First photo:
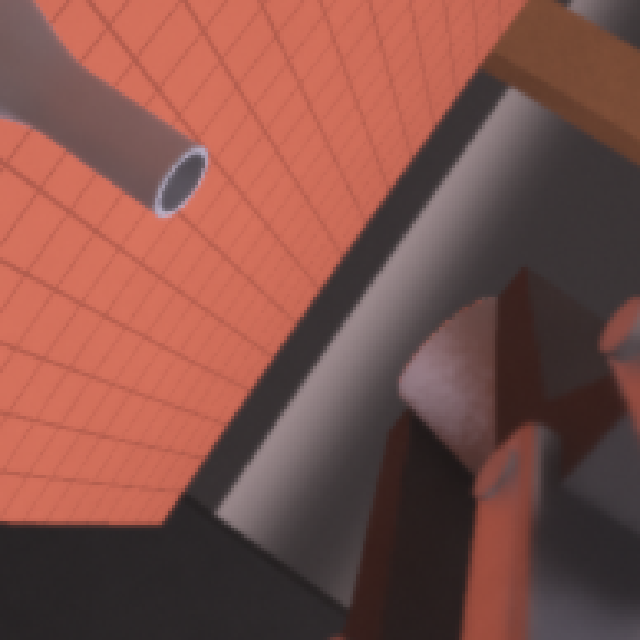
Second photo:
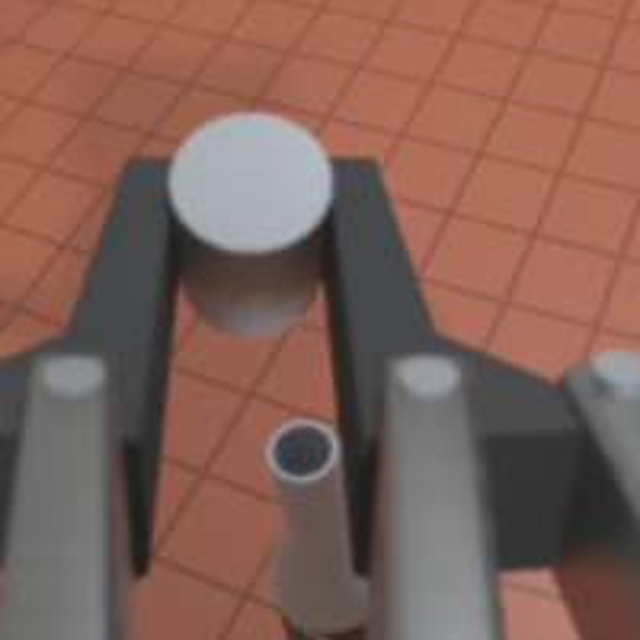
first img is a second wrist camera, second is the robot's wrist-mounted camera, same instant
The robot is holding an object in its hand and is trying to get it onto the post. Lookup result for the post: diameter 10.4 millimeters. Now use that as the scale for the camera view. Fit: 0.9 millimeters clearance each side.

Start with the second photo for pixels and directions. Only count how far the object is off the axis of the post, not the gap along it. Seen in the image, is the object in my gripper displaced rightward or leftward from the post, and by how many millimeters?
Leftward, 2 mm
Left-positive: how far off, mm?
2 mm
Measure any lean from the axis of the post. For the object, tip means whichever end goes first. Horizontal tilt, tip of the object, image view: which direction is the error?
Left
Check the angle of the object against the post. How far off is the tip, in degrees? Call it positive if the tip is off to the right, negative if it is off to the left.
-6°
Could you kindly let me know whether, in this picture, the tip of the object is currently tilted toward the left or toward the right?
The tip is tilted toward the left.
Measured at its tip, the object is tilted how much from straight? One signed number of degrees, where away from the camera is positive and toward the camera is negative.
+15°
